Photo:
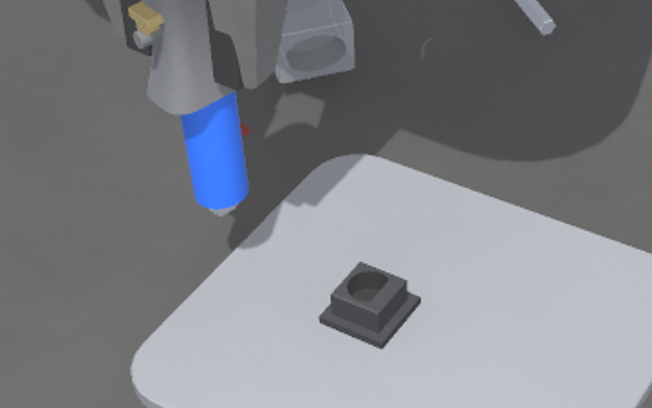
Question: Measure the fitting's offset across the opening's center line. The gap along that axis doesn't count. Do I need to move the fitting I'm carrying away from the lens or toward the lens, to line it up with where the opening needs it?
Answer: I need to move it toward the lens.
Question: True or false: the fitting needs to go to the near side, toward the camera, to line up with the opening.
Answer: True
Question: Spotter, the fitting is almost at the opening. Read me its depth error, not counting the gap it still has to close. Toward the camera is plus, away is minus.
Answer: -17.7 mm
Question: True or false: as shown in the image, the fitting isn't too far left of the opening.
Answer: False
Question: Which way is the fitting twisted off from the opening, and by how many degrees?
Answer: Clockwise, 17°
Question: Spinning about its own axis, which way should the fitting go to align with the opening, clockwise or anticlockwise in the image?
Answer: It should go anticlockwise.
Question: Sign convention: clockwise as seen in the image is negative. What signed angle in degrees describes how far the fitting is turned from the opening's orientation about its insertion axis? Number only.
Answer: -17
